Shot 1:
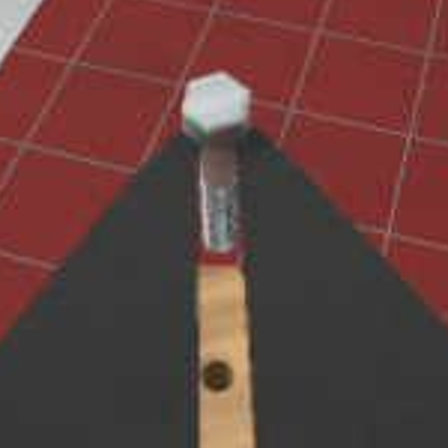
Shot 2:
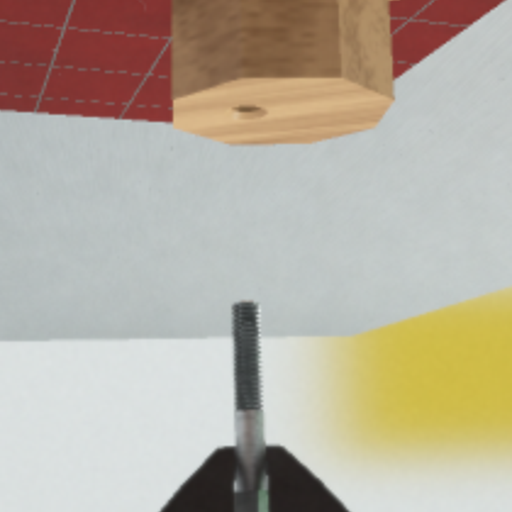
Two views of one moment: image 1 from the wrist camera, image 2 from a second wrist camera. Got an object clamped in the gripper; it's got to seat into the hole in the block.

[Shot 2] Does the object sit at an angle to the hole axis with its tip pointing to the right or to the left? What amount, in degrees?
0°
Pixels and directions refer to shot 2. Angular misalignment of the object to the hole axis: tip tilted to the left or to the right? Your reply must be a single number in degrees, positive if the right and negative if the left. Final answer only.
0
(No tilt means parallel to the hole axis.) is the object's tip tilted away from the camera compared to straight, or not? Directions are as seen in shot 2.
yes
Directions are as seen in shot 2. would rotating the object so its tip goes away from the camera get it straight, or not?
no
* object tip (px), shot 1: (220, 238)
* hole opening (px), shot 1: (217, 372)
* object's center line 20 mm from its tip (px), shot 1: (218, 178)
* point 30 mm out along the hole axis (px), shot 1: (215, 276)
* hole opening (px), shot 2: (246, 113)
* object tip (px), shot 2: (245, 304)
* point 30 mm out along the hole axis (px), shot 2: (249, 253)
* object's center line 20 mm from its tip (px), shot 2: (248, 404)
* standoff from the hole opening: 40.6 mm
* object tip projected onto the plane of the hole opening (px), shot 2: (241, 113)
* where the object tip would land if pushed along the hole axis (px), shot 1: (223, 372)
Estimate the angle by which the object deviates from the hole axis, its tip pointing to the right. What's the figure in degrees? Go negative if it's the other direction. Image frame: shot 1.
0
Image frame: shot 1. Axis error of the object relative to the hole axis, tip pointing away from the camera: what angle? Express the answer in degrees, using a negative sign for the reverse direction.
10
